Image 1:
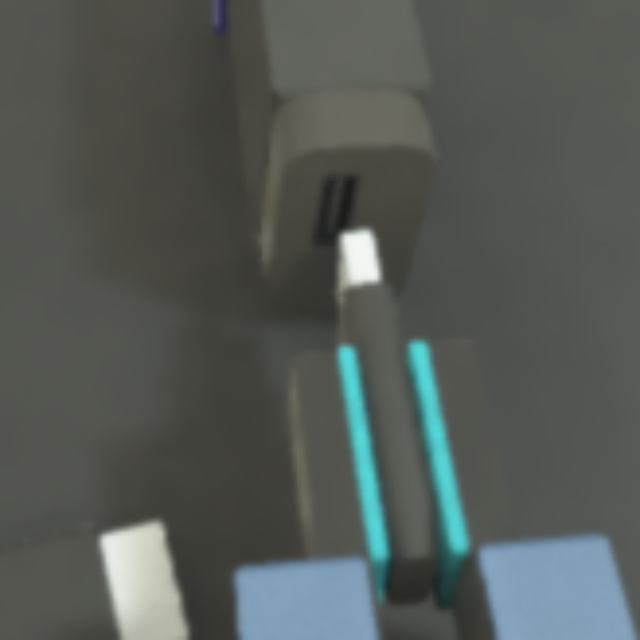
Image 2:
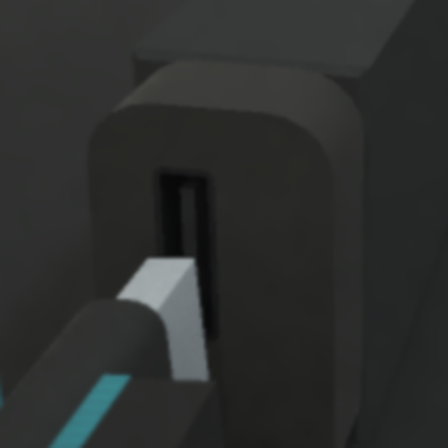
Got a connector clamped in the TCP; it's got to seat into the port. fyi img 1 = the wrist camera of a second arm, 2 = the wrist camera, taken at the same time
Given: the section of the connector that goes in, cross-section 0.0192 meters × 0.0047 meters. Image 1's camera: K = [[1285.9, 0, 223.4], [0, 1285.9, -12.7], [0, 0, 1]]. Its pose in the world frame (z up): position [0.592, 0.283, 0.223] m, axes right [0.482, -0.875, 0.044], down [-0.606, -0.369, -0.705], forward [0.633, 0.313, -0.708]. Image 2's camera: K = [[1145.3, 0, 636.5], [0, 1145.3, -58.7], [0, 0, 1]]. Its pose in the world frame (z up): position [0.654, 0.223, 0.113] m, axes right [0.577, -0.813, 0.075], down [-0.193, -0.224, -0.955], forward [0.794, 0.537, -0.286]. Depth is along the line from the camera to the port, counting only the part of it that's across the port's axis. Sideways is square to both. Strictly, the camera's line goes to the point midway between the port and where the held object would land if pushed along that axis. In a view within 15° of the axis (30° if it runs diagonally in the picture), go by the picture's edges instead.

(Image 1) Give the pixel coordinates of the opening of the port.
(335, 210)

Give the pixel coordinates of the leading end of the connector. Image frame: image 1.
(353, 264)

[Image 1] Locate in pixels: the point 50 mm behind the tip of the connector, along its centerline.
(409, 566)

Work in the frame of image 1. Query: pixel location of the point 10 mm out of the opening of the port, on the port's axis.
(343, 261)

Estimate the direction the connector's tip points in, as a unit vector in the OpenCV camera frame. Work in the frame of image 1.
[-0.09, -0.71, 0.70]

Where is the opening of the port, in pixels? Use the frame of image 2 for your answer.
(187, 256)

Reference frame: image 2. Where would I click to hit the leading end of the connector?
(182, 340)

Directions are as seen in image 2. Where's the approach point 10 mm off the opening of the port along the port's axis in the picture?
(145, 311)

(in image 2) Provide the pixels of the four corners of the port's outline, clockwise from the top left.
(159, 172), (207, 176), (213, 336), (167, 332)

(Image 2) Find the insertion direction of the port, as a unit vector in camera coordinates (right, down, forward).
[0.03, -0.28, 0.96]

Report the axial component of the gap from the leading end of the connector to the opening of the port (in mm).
8 mm

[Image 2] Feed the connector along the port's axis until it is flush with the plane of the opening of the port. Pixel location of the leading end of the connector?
(211, 295)

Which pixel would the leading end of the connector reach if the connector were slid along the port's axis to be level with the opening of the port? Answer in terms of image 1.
(346, 225)

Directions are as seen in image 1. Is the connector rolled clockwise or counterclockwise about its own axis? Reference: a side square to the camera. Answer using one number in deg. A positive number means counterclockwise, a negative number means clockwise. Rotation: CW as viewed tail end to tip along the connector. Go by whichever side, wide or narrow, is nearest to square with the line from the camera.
-8.3

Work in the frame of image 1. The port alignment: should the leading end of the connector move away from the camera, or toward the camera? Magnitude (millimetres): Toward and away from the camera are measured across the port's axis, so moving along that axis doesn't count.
toward, 5 mm

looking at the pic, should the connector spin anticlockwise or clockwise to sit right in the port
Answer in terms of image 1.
clockwise

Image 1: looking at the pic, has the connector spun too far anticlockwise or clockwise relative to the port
anticlockwise

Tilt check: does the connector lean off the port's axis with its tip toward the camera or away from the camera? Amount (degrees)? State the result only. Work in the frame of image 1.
0.0°
